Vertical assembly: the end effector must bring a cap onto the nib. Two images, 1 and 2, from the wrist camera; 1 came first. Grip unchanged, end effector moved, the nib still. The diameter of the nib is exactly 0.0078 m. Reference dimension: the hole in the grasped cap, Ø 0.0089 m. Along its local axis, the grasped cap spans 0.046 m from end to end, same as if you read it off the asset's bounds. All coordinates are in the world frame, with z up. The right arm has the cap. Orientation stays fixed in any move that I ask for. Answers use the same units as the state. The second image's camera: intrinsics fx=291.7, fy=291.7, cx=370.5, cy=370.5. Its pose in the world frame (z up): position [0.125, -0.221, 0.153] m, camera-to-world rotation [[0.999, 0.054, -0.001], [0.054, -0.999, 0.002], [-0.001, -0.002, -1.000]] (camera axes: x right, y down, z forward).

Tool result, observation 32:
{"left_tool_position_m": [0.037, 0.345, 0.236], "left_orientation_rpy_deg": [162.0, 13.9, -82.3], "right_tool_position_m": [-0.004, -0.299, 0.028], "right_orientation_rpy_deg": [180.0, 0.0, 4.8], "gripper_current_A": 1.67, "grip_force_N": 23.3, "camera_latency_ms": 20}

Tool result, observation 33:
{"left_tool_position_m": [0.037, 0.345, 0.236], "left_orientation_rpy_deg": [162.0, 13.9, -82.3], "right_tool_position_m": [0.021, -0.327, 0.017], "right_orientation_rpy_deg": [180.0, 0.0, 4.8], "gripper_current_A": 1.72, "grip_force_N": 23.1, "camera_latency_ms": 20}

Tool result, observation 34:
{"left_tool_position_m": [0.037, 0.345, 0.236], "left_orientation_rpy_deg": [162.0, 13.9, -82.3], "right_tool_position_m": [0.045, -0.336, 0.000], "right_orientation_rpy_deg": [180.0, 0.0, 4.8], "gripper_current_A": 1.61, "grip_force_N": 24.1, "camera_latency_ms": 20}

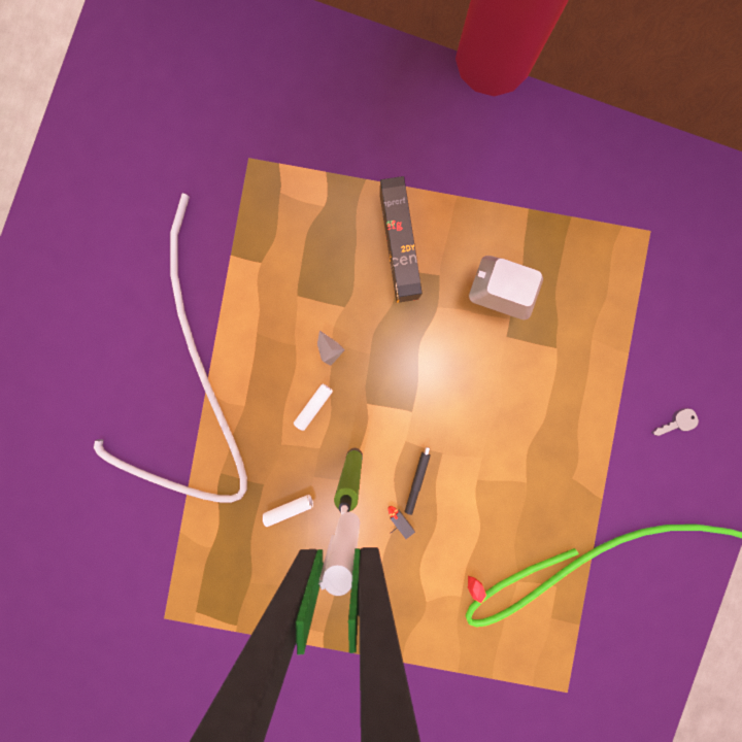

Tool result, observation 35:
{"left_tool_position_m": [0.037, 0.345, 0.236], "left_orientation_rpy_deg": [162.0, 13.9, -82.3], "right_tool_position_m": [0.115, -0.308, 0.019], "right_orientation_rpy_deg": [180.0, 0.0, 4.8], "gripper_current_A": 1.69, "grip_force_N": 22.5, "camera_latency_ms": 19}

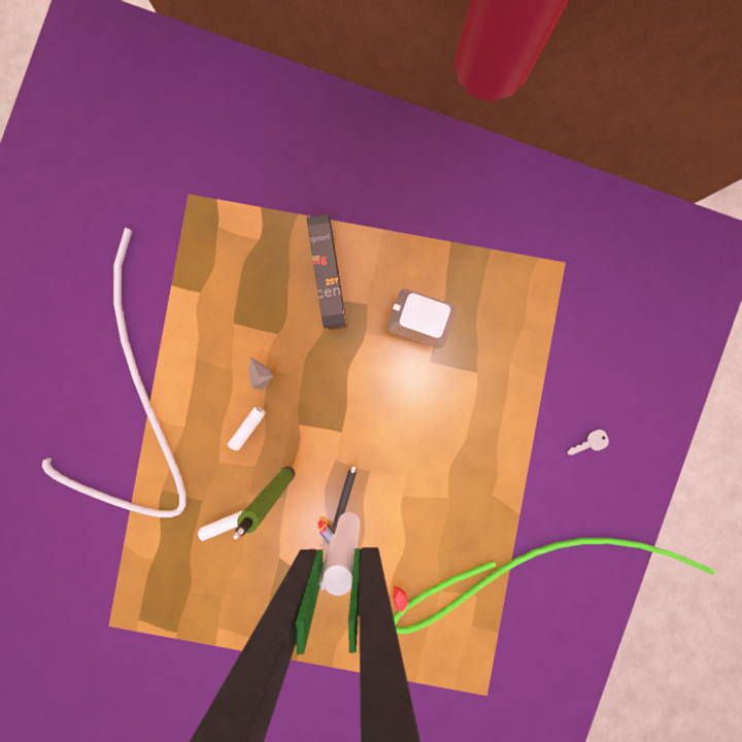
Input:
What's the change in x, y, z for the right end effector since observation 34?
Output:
[0.070, 0.028, 0.019]
